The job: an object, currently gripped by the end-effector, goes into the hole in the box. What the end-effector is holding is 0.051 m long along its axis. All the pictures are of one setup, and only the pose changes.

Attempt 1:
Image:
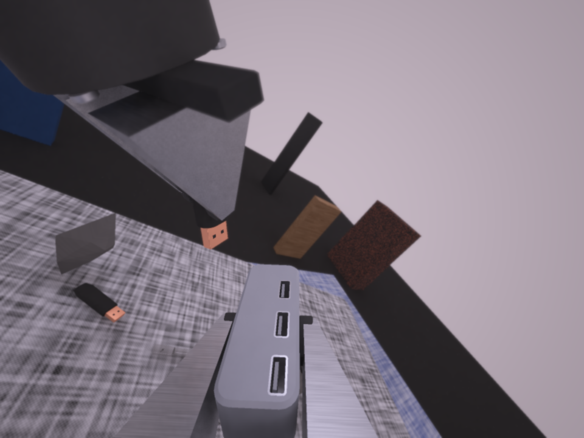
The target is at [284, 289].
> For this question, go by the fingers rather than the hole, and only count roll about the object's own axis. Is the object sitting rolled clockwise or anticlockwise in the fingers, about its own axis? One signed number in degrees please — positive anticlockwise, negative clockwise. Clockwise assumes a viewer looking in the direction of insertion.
10
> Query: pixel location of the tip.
[216, 242]

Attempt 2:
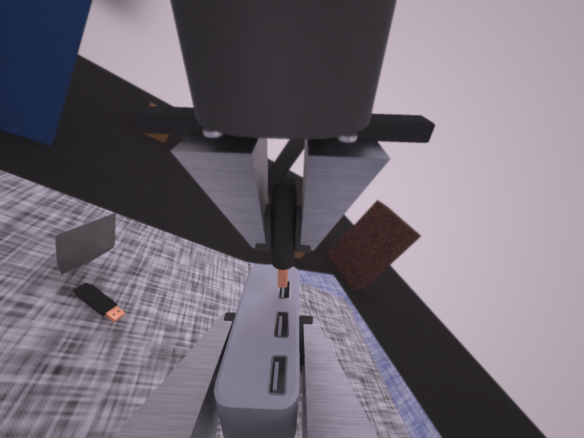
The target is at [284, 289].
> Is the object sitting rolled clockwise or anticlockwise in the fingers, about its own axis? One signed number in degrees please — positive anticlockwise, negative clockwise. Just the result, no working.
0
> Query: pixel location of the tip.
[283, 279]
